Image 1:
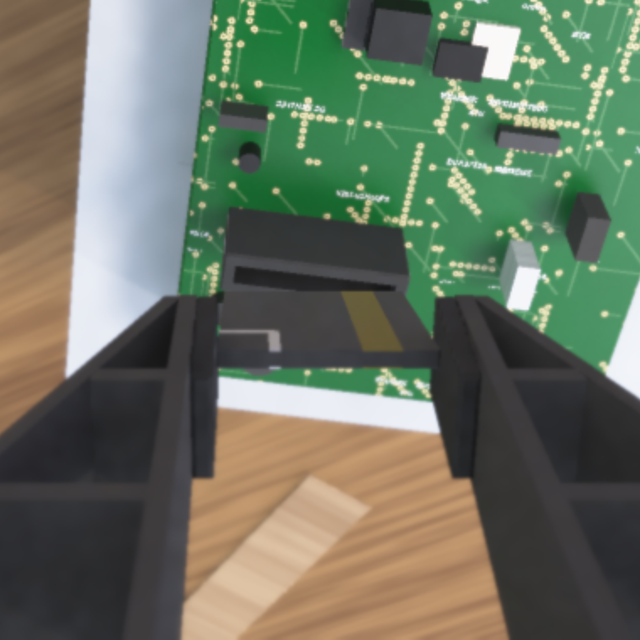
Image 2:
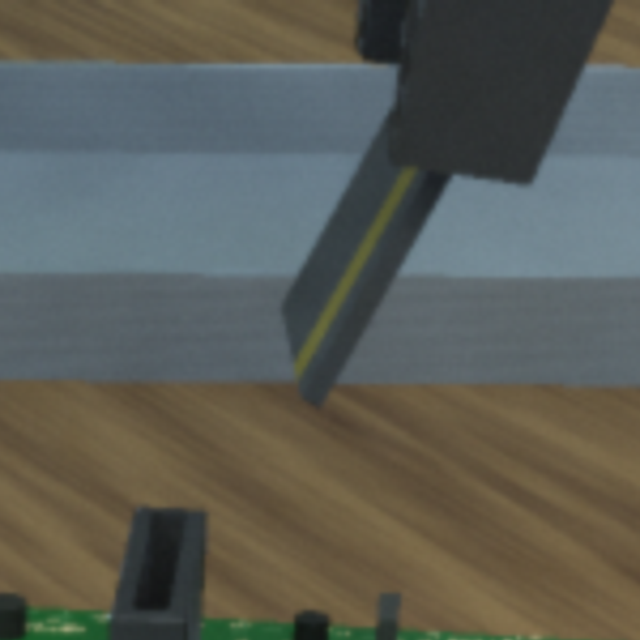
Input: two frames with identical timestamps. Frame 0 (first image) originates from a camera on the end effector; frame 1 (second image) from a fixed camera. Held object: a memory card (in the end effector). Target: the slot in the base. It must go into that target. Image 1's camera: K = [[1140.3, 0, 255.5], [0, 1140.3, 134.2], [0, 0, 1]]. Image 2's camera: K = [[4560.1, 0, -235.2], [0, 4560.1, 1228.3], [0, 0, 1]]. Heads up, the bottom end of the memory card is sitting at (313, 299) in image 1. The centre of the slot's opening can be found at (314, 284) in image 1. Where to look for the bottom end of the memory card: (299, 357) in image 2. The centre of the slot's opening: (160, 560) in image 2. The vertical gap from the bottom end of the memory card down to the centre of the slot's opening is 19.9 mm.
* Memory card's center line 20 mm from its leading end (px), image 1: (322, 333)
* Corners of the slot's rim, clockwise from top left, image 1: (235, 265), (396, 285), (392, 302), (232, 283)
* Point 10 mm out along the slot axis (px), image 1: (315, 324)
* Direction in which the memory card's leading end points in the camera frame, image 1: [0.00, -0.06, 1.00]
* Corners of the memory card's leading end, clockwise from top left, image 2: (279, 307), (299, 316), (320, 409), (299, 399)
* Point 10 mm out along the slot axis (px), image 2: (165, 460)
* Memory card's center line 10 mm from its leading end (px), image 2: (352, 263)
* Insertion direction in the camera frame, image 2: [0.00, 0.87, 0.49]
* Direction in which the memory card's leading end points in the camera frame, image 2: [-0.43, 0.77, 0.48]
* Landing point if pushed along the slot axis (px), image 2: (286, 559)
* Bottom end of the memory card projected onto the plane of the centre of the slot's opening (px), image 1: (311, 219)
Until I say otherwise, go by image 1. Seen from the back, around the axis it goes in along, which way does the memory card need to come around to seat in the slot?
Clockwise
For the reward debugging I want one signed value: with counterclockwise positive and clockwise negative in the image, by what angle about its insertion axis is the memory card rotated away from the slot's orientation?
8°
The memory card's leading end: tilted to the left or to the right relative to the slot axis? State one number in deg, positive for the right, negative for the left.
-3
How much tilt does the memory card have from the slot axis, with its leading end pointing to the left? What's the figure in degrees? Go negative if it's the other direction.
3
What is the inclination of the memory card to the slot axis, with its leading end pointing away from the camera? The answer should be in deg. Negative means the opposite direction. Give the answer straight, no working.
25
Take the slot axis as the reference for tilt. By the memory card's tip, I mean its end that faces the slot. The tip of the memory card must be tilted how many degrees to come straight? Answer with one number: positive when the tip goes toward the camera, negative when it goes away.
+25°
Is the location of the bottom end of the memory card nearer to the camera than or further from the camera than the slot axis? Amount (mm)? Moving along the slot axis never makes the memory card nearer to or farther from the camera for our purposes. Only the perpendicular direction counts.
12.0 mm nearer
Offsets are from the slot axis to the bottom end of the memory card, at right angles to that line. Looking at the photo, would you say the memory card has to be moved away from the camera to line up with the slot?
Yes
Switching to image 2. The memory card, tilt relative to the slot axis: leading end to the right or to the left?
Left
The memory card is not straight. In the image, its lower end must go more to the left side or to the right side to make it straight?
right
